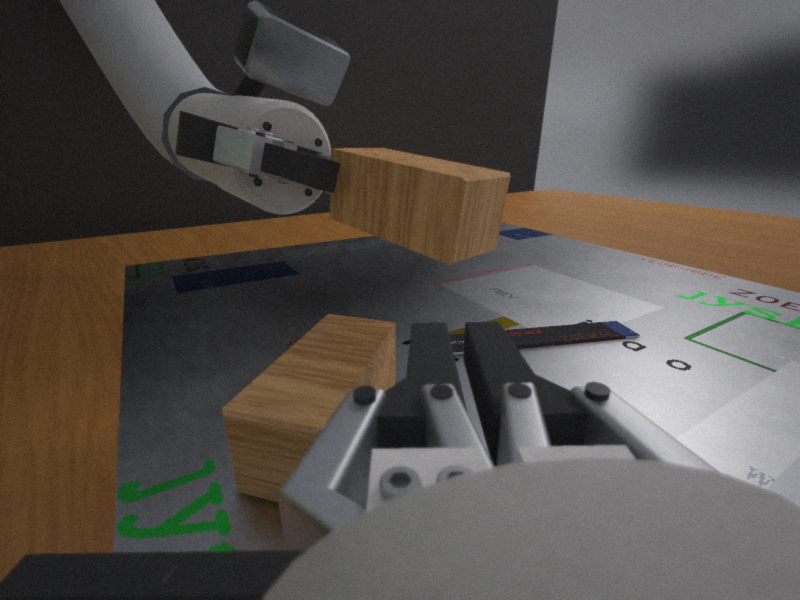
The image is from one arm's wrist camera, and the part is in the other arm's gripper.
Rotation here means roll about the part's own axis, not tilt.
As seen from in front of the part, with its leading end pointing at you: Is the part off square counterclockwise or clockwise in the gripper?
Counterclockwise
